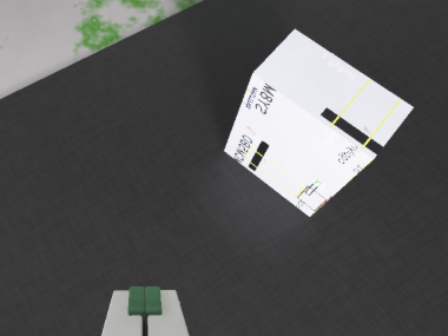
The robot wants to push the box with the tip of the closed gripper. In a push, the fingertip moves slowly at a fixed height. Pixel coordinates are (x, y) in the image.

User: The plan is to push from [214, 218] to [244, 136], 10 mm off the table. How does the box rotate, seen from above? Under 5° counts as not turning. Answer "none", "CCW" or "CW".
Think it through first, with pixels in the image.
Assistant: In the image, it goes mostly up.
The center of mass is at [303, 132]. Projected to the push's height, it's at [286, 157].
The push's line passes left of the center of mass.
Pushing up, left of the center of mass, turns it clockwise.
Answer: CW
